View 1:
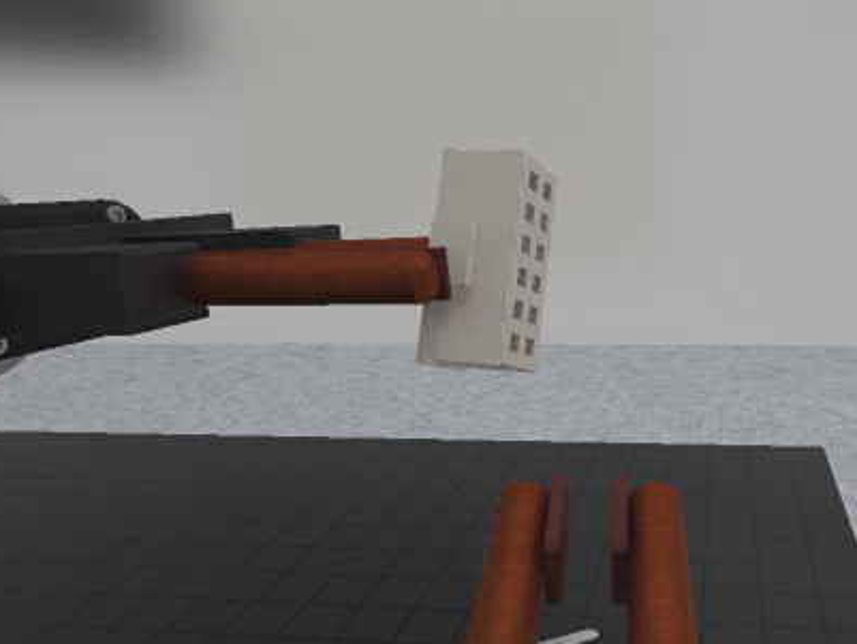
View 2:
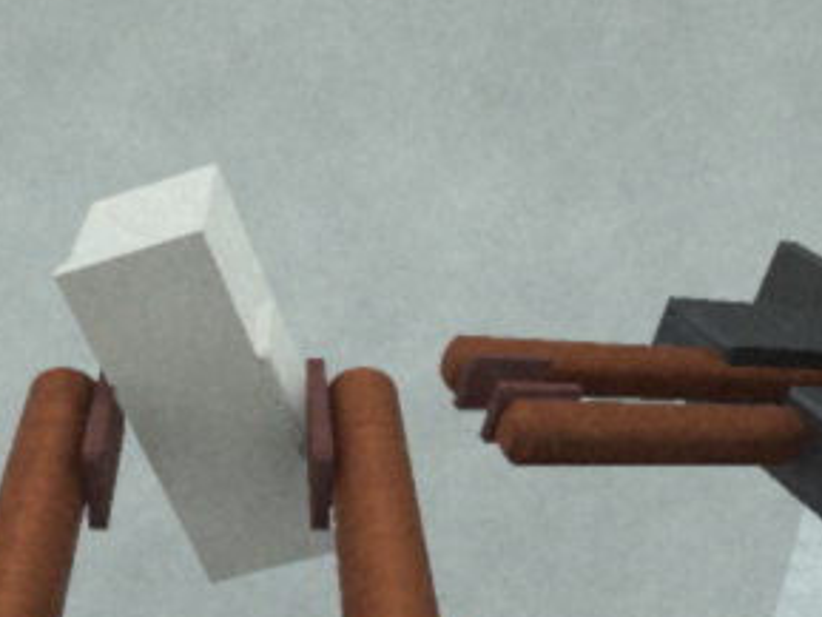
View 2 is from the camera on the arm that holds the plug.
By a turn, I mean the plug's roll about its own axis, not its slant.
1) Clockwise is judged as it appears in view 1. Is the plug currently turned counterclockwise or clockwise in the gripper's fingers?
clockwise

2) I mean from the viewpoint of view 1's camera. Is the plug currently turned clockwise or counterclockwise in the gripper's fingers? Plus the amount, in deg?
clockwise, 20 degrees

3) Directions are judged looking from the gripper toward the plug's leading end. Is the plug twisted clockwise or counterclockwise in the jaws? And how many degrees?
counterclockwise, 20 degrees

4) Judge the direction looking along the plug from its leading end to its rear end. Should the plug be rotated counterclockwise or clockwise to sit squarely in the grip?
counterclockwise

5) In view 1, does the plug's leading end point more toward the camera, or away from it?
toward

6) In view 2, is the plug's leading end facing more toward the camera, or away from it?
away
